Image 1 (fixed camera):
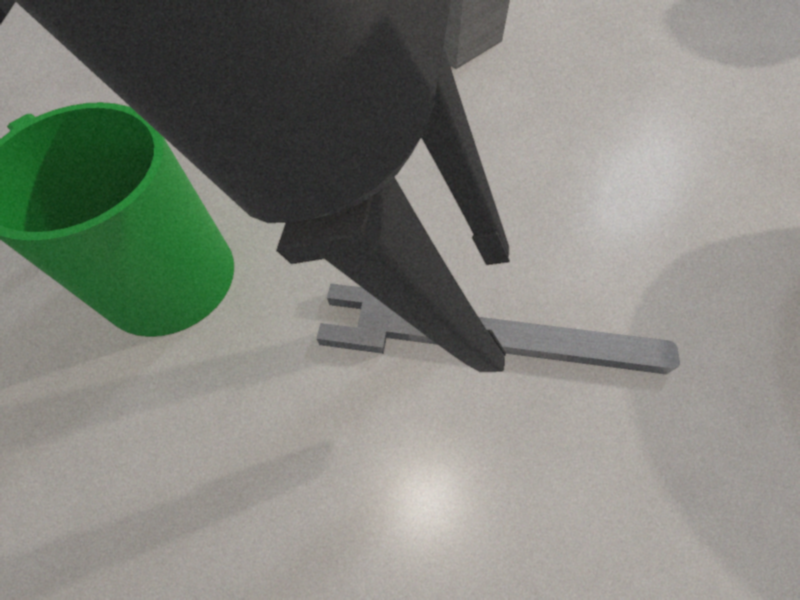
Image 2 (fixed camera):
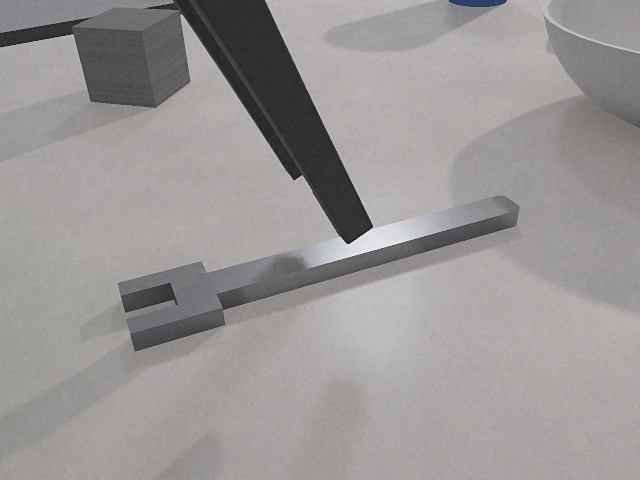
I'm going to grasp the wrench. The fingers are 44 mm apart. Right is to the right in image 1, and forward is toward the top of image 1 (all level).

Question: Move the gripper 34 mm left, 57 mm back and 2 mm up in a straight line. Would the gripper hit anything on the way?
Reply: No
